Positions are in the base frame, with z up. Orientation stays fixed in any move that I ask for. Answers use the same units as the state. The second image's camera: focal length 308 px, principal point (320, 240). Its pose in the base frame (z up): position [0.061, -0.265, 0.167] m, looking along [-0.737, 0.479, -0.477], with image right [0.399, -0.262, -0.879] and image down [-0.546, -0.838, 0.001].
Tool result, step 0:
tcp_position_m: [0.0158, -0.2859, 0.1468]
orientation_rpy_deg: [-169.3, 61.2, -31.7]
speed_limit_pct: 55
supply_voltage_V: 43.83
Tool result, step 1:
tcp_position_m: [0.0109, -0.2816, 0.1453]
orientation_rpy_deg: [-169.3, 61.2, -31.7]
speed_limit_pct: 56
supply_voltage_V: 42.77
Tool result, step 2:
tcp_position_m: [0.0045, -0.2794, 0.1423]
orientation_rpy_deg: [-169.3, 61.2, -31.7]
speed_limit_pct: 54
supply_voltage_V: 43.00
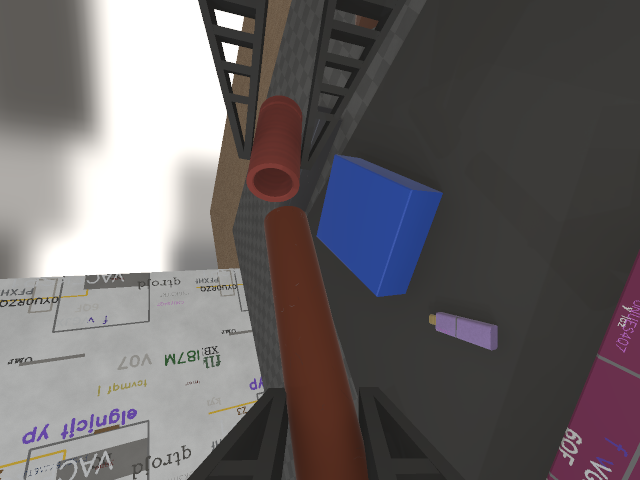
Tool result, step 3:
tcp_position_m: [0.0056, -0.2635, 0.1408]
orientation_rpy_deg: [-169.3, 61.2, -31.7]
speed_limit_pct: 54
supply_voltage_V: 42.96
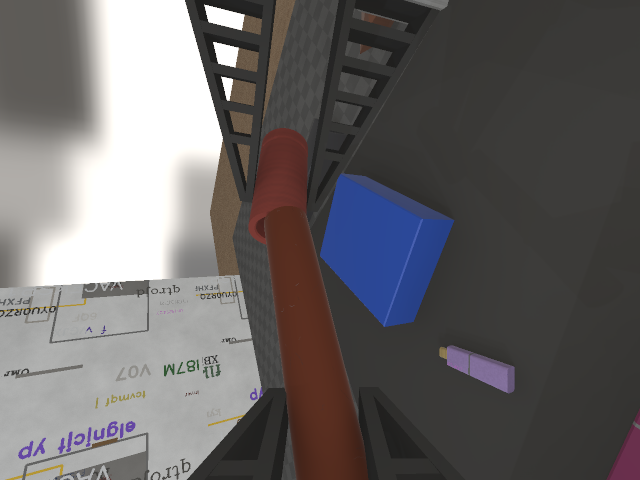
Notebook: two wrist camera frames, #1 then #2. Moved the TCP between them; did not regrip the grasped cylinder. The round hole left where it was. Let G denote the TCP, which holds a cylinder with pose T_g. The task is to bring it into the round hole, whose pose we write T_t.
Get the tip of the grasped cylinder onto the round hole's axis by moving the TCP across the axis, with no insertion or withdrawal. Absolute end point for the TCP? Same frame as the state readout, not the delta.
[-0.0002, -0.2634, 0.1413]
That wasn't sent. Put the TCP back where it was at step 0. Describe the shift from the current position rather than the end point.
[0.0102, -0.0224, 0.0060]
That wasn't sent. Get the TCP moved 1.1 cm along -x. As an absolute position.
[-0.0054, -0.2635, 0.1408]
